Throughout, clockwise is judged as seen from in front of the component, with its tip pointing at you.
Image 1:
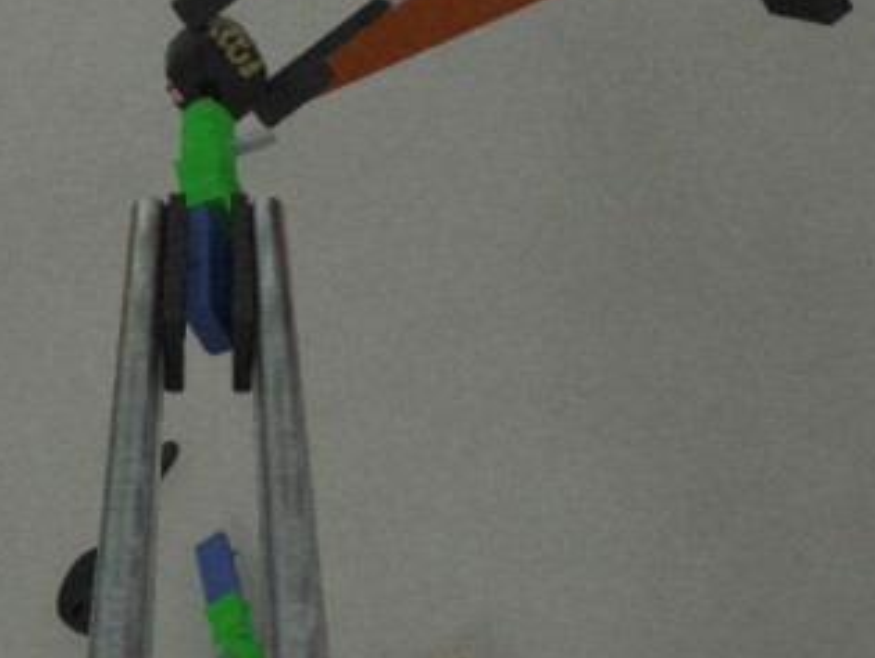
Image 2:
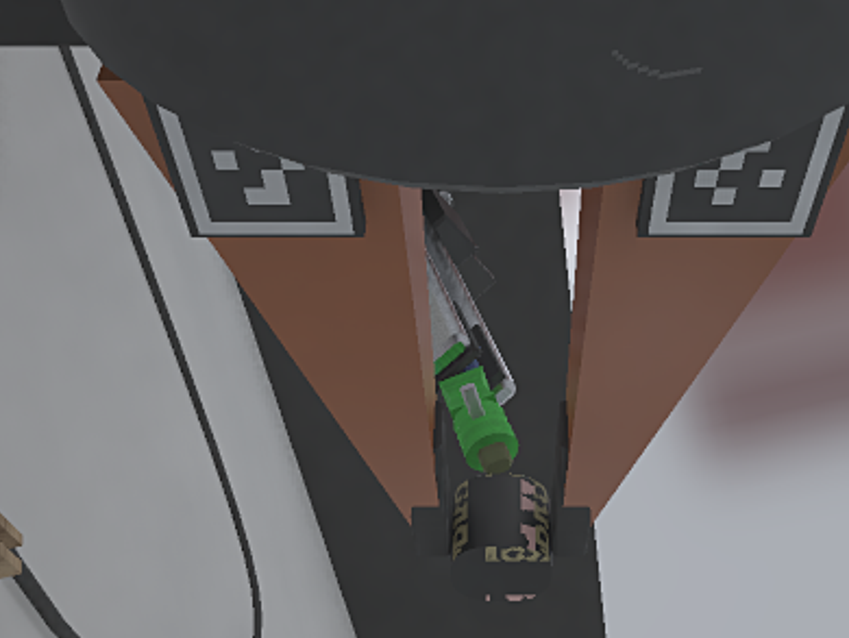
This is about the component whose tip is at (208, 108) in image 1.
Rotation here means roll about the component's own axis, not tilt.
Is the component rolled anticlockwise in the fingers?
No
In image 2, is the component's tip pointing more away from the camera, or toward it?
Toward
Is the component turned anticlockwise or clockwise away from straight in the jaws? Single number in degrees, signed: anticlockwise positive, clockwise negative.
-23
